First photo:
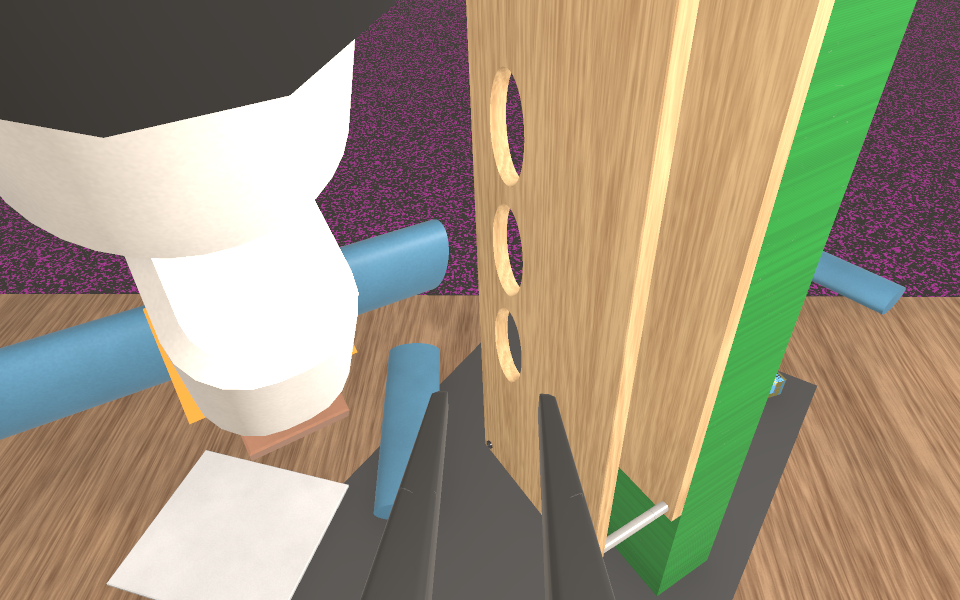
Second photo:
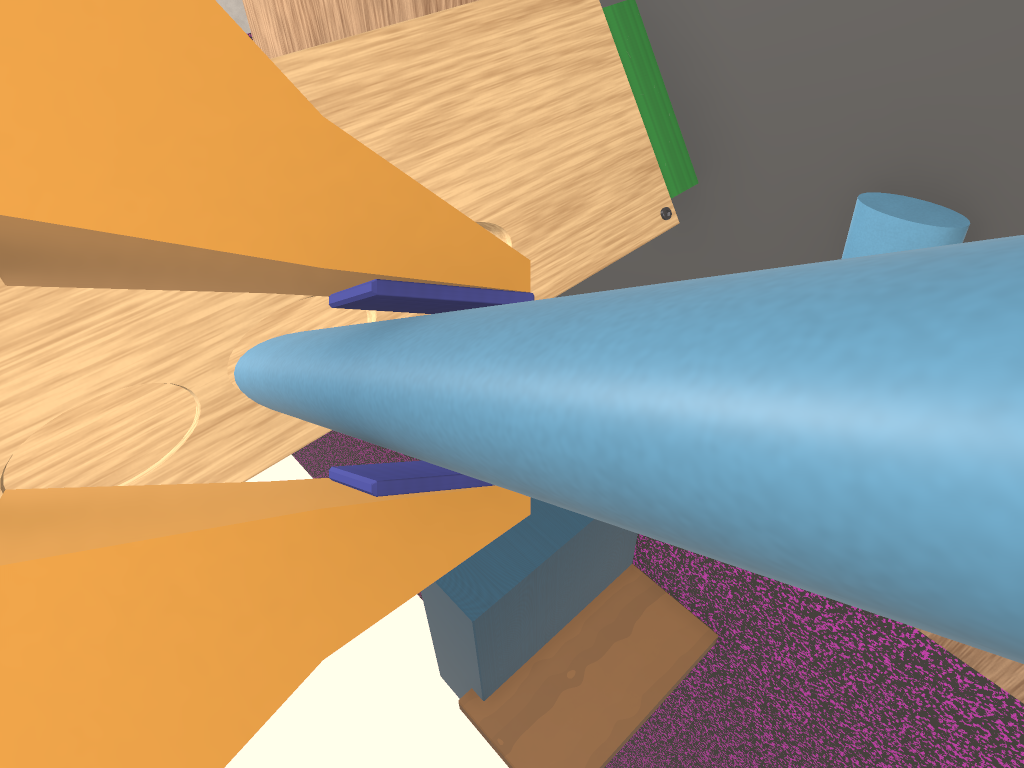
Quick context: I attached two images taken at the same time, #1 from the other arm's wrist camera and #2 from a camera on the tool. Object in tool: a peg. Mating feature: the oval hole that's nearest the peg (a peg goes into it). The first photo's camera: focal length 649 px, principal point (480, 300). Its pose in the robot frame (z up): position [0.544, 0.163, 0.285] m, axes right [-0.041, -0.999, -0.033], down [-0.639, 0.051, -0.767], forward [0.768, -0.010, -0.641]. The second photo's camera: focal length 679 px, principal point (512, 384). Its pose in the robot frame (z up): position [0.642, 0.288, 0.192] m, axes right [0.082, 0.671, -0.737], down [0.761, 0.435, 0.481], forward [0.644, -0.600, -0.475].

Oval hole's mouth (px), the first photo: (507, 252)
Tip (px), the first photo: (431, 256)
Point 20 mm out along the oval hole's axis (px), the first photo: (460, 271)
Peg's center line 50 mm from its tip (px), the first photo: (292, 301)
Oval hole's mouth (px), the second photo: (306, 341)
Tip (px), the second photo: (333, 374)
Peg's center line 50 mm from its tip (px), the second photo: (428, 382)
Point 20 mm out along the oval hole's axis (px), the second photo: (332, 337)
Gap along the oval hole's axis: 27.6 mm
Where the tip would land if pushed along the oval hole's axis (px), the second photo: (296, 375)
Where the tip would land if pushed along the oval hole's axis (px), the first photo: (497, 230)
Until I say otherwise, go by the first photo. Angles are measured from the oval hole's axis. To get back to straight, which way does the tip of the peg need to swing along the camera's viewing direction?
Toward the camera
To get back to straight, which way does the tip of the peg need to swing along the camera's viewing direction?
Toward the camera
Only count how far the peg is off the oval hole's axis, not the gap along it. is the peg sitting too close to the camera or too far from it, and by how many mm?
too far from the camera, 0.9 mm
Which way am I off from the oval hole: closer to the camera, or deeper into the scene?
Deeper into the scene.
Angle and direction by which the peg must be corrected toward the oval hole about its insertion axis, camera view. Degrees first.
29° counterclockwise
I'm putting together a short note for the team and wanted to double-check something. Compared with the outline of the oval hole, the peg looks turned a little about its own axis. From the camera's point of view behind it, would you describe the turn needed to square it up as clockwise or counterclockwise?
Counterclockwise
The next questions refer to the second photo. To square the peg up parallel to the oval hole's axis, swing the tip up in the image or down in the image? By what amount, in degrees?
Down, 2°
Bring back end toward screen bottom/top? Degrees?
Toward screen top, 2°
